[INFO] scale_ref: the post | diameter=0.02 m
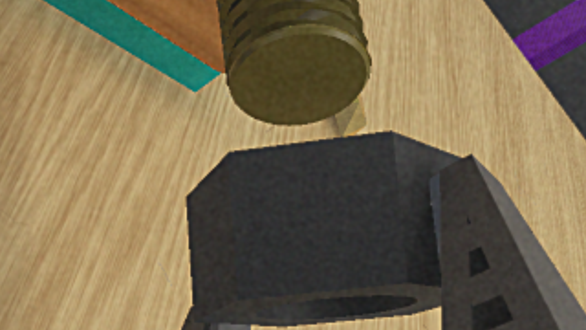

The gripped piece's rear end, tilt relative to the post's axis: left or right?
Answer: left
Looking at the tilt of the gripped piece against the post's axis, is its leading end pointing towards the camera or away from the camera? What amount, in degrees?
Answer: towards, 18.9 deg
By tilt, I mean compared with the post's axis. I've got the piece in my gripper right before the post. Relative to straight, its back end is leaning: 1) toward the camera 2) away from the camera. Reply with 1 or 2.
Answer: 2
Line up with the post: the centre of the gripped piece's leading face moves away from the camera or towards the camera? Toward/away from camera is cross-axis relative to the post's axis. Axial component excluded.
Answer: towards
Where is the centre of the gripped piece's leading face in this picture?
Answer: (324, 177)
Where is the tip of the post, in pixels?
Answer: (300, 82)
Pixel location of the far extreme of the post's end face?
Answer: (307, 124)
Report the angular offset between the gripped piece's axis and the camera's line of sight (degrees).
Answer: 74.6 deg
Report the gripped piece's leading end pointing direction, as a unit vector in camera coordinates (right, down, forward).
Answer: [-0.08, -0.99, 0.14]
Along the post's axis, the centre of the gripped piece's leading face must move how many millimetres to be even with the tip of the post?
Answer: 14.6 mm
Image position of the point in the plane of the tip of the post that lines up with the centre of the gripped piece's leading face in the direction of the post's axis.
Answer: (309, 89)
